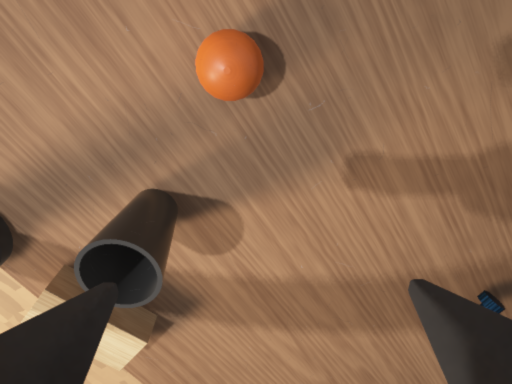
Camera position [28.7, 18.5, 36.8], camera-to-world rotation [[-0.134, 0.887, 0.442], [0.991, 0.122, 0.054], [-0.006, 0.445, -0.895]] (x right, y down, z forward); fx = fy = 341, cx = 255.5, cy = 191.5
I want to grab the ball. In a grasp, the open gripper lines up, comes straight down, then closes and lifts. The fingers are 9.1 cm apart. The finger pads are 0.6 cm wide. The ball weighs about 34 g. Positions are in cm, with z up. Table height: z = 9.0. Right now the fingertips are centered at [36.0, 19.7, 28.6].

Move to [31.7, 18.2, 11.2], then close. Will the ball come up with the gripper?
Yes

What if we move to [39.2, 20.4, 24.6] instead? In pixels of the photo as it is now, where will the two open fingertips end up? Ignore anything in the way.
[169, 282] and [366, 279]

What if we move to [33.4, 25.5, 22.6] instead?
[296, 163] and [500, 160]
